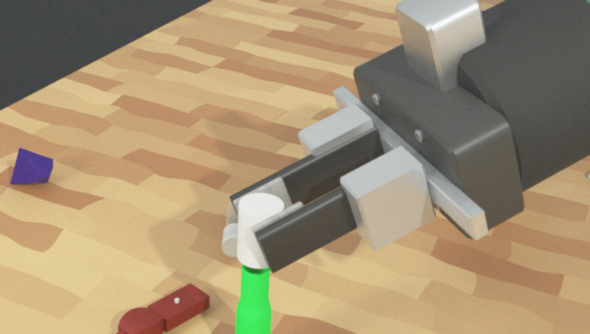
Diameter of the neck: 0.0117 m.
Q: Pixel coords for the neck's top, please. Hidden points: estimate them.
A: (255, 266)
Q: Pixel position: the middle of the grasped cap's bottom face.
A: (258, 256)
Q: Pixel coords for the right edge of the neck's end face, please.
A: (270, 267)
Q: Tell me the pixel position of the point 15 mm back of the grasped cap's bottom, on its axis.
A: (260, 224)
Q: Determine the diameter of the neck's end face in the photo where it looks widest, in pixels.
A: 29
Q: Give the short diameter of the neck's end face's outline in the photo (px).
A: 17
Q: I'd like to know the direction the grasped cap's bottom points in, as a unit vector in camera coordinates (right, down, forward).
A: [-0.06, 0.87, 0.48]
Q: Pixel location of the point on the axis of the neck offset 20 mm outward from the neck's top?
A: (257, 225)
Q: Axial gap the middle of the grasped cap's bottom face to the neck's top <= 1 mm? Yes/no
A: no
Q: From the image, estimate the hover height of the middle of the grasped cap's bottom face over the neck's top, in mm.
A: 7
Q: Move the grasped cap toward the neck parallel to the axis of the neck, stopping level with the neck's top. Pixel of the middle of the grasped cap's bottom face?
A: (258, 269)
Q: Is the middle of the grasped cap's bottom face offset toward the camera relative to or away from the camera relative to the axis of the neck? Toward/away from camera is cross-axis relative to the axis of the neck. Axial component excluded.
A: toward
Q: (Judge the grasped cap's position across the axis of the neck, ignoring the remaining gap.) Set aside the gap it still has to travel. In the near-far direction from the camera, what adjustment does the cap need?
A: Move it farther from the camera.
